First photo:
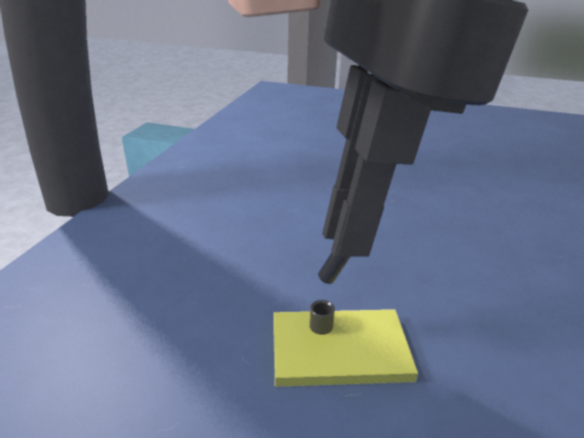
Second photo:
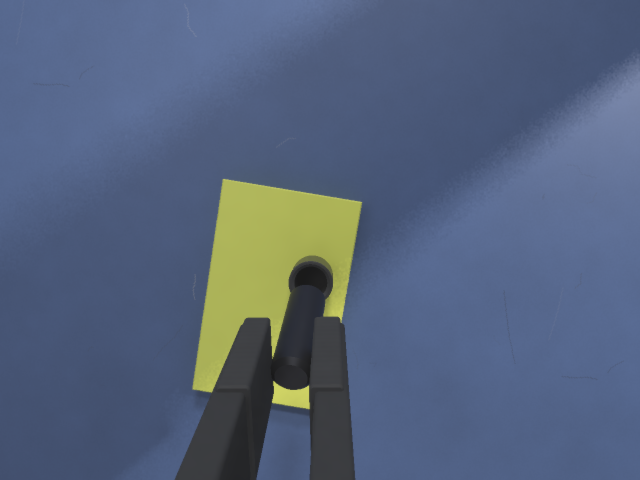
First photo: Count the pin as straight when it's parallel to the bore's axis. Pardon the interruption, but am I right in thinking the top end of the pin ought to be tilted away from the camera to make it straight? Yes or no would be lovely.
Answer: No

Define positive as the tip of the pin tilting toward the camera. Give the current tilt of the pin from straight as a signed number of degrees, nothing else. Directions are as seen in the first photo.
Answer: 3

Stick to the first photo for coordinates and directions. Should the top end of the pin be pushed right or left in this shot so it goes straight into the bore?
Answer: Left.

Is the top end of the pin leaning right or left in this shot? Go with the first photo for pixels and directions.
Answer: Right.

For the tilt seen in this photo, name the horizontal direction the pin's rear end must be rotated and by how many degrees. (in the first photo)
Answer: Left, 24°
